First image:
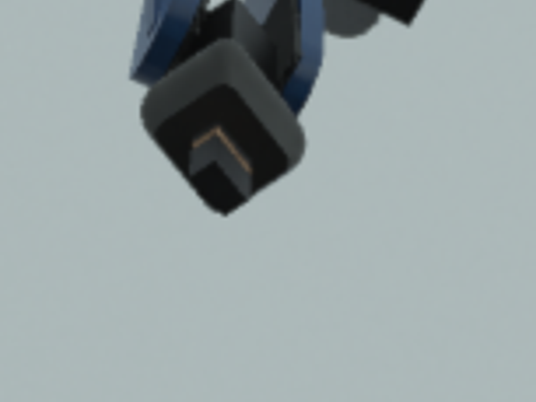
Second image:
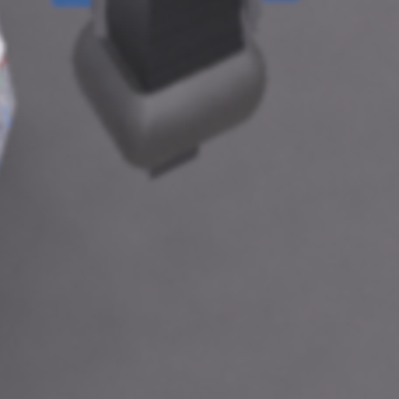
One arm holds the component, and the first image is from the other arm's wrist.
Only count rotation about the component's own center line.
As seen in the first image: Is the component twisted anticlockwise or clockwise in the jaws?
Clockwise
